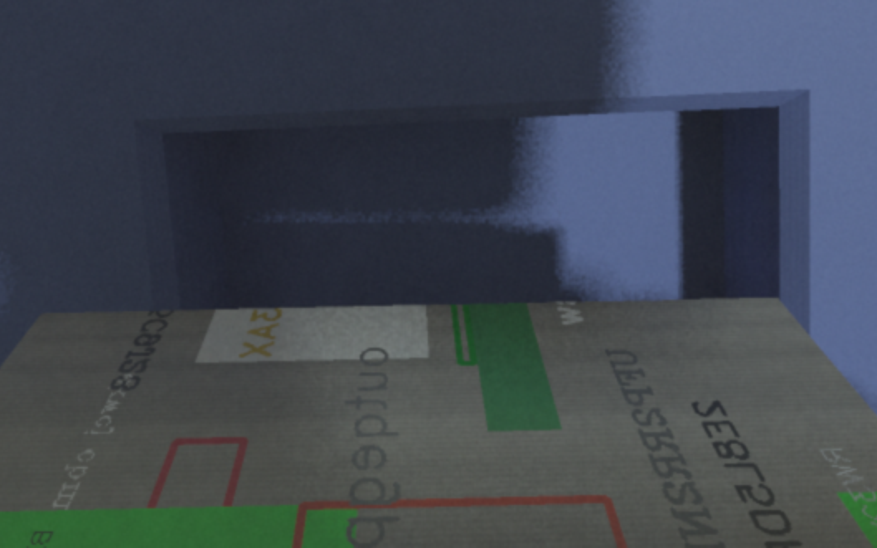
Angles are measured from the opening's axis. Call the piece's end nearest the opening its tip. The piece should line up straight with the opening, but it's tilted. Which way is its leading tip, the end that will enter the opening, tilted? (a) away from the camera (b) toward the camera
b
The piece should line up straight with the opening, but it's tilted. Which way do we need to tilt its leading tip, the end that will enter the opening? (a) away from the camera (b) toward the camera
a
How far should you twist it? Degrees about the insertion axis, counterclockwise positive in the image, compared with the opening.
+2.8
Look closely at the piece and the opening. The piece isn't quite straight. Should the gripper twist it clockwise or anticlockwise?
anticlockwise
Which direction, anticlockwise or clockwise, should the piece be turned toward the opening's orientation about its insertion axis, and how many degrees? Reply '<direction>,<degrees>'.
anticlockwise,2.8
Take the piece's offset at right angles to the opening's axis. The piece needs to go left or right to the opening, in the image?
Right
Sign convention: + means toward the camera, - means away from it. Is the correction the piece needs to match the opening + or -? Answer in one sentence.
The correction is +.
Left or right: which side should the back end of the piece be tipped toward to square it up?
Left
